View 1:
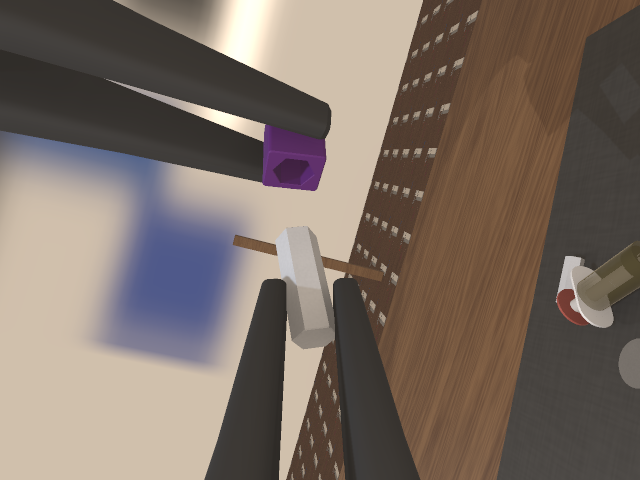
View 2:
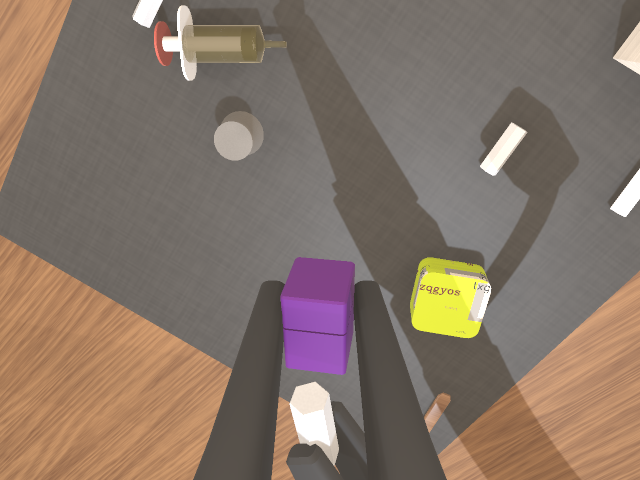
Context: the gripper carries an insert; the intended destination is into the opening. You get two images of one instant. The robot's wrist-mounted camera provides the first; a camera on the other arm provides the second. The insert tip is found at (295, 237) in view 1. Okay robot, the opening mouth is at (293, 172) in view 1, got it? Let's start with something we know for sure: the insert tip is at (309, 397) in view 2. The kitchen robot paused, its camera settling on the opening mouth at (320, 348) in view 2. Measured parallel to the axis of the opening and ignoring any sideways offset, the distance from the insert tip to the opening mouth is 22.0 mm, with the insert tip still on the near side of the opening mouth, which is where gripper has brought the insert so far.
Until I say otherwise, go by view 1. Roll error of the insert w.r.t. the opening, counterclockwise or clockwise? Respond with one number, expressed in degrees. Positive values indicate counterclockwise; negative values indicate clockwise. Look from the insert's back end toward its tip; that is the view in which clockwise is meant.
7.0

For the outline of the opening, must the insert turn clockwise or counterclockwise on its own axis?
Clockwise

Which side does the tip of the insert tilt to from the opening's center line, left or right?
Left

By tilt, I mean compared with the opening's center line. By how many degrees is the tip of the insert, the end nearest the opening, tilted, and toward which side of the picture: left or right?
8.0° to the left

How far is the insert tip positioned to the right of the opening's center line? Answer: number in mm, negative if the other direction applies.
0.3

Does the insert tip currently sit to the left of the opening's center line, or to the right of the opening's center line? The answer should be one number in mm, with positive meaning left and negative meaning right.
-0.3

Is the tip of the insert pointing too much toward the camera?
No

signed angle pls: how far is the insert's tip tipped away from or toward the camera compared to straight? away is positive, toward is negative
+3.1°

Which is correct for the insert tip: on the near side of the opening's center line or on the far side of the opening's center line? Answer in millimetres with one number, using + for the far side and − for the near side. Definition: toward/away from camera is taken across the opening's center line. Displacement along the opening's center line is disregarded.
4.3
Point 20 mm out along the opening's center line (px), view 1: (294, 223)
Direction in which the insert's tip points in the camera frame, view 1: [-0.18, -0.78, 0.60]
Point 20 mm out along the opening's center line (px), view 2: (322, 397)
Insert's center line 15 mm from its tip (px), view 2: (315, 425)
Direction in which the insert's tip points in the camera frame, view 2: [-0.12, -0.78, -0.62]
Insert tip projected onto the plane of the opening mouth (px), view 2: (306, 344)
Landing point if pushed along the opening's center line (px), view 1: (294, 181)

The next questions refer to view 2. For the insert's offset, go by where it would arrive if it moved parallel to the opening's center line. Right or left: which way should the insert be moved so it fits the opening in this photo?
right
